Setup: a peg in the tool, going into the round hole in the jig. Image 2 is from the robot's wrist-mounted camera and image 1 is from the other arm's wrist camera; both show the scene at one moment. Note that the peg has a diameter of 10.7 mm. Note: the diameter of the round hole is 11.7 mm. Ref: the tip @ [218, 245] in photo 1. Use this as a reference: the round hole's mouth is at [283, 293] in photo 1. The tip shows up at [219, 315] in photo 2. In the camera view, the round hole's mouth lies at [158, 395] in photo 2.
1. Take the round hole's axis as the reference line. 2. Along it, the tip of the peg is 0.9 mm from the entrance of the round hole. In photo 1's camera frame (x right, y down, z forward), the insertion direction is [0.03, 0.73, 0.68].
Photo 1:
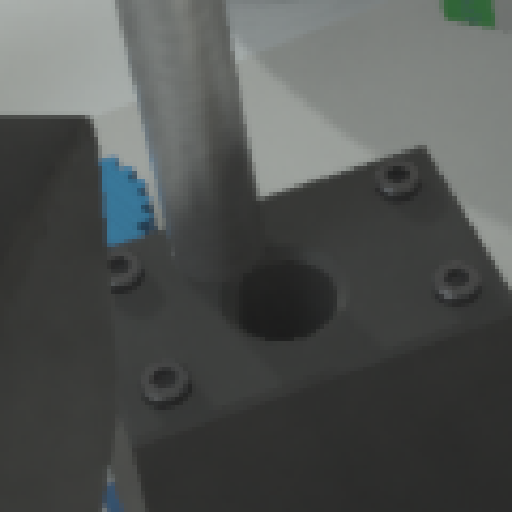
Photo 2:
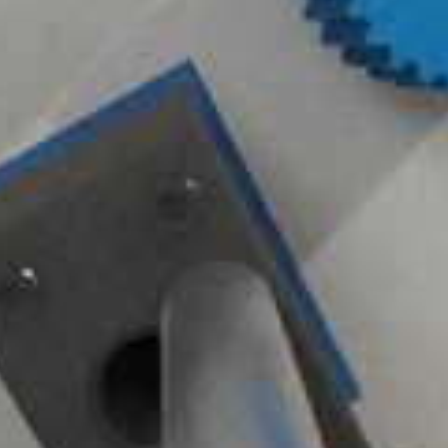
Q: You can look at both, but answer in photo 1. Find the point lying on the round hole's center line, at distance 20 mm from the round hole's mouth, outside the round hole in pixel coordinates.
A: [266, 165]

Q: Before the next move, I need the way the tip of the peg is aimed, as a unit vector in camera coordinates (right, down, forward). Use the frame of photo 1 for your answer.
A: [0.05, 0.72, 0.70]

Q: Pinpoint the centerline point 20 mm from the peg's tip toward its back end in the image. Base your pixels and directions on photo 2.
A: [227, 369]

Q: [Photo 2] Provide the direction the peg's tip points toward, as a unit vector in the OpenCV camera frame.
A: [0.01, -0.30, 0.95]

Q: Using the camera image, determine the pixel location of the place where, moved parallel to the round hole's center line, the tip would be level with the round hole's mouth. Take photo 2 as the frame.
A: [218, 313]

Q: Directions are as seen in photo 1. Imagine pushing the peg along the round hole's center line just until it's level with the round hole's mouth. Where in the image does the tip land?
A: [219, 250]

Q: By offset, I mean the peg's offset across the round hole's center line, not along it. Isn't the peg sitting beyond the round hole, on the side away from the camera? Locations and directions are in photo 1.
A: Yes

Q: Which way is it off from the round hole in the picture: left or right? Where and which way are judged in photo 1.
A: Left

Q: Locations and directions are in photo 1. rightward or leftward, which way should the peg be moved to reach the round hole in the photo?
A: rightward

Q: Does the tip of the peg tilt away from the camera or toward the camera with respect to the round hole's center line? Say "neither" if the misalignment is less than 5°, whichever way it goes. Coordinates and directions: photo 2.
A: neither

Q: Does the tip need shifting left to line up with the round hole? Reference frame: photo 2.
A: yes
